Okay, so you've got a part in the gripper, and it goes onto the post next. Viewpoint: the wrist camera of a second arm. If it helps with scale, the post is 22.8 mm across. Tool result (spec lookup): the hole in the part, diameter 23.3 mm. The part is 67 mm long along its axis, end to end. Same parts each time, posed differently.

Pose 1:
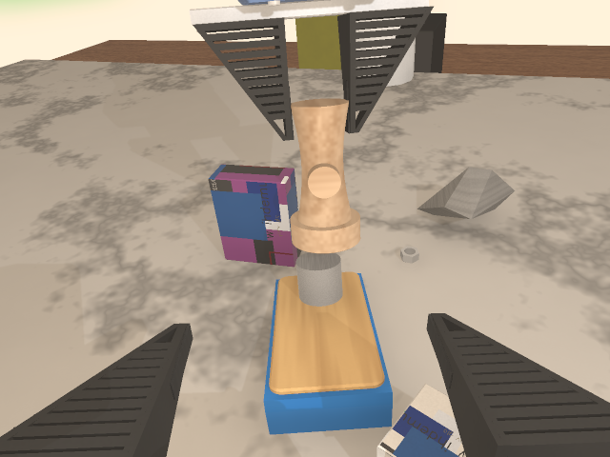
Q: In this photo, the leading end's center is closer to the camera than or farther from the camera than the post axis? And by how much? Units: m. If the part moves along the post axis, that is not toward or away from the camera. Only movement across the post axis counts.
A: 0.002 m farther

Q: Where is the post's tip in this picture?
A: (318, 260)

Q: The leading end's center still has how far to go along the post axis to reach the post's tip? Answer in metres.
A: 0.011 m

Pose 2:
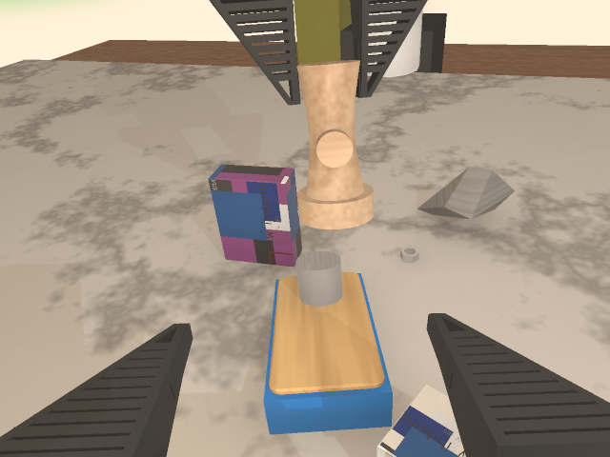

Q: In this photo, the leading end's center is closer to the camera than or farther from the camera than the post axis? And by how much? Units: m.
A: 0.011 m closer

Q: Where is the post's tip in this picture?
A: (318, 260)

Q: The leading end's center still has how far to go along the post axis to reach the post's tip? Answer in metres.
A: 0.028 m

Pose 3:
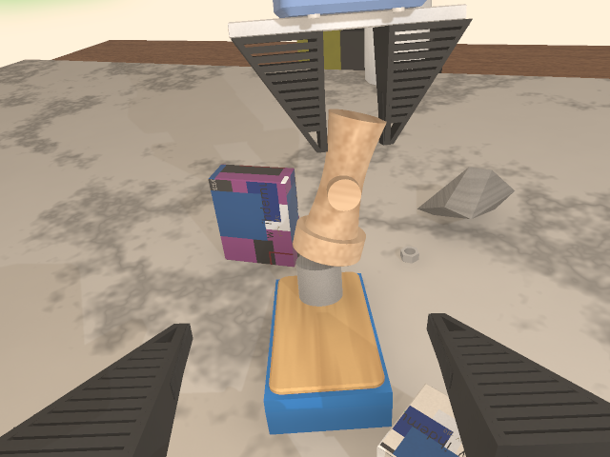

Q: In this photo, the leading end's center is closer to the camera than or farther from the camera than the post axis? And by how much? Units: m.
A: 0.003 m closer

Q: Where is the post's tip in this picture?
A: (318, 260)

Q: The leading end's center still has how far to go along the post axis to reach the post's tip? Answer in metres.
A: 0.006 m

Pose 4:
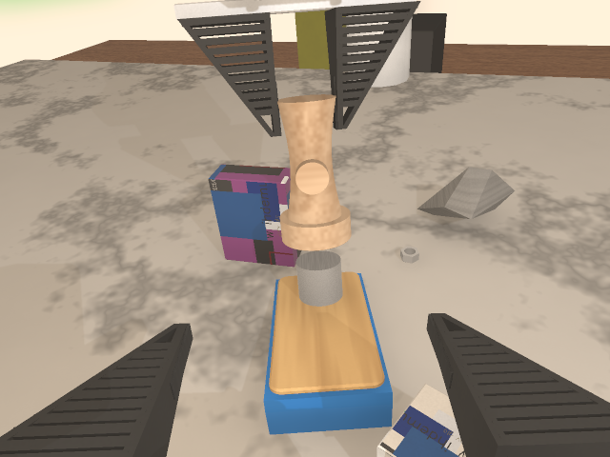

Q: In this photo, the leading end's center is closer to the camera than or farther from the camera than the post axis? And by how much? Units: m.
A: 0.000 m

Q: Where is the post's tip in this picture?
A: (318, 260)

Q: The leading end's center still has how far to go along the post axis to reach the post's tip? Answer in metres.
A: 0.013 m

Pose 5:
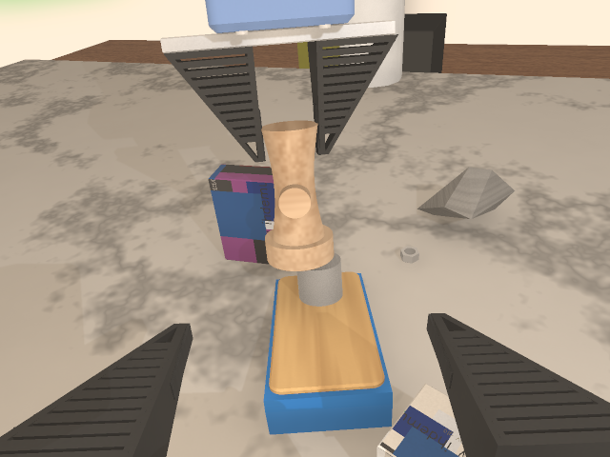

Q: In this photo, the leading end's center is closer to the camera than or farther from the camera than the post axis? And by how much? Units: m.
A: 0.004 m farther

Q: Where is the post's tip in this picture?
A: (318, 260)

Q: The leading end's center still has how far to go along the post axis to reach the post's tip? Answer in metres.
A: 0.001 m
